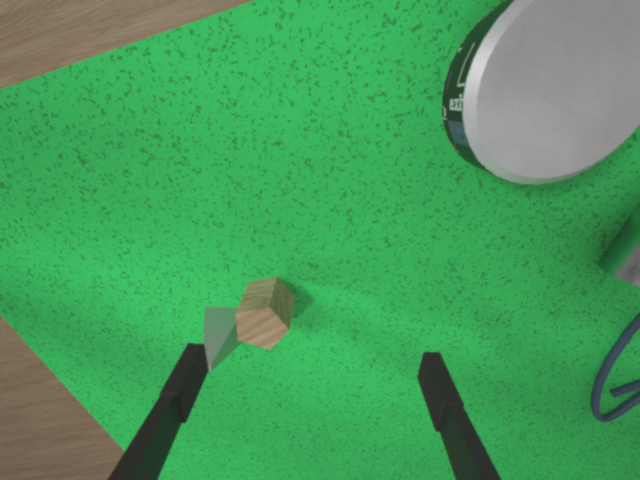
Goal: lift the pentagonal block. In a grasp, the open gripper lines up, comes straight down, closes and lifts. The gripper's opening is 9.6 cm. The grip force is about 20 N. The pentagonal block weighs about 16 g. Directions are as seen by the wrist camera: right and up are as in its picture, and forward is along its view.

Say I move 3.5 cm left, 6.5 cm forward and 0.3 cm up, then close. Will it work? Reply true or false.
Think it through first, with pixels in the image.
Open fingertips: (192, 313) and (335, 318)
Their height above the table: 1.9 cm
Way in: clear.
The fingers overlap it by 1.5 cm from their tips.
Width at the pads: 3.2 cm
Once gripped, the pads press on it head-on.
Weight: about 16 g
Center of mass: (265, 310), 0.3 cm horizontally from the middle of where it's gripped
The pads can hold that.
Answer: true
